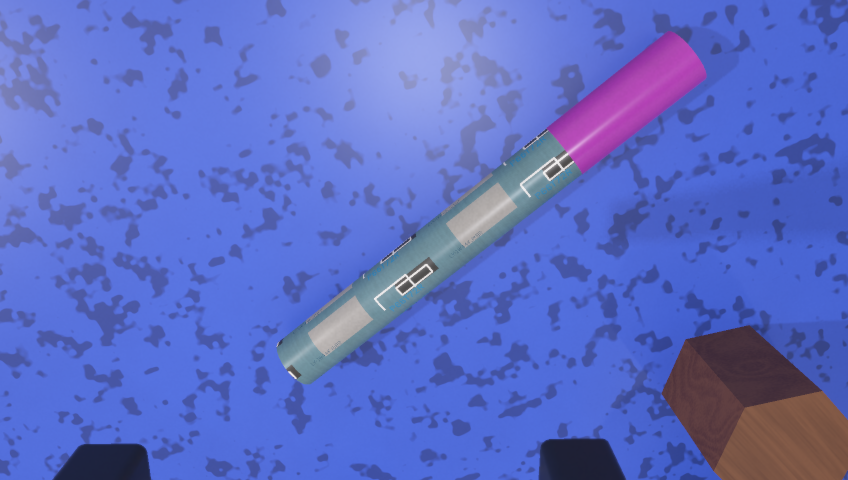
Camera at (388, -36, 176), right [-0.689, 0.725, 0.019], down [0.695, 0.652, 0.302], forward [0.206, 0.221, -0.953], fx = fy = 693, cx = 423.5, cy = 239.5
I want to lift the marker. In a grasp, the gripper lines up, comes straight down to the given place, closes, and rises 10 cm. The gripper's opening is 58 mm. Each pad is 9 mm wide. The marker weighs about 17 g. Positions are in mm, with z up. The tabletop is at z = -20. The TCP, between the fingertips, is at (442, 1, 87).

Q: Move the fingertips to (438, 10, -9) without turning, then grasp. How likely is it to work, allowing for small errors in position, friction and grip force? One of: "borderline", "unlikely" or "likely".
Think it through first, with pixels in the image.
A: Open fingertips: (307, 272) and (511, 271)
Their height above the table: 11 mm
Way in: clear.
The fingers overlap it by 5 mm from their tips.
They meet a corner or a slope.
That's too steep for friction to hold.
Answer: unlikely
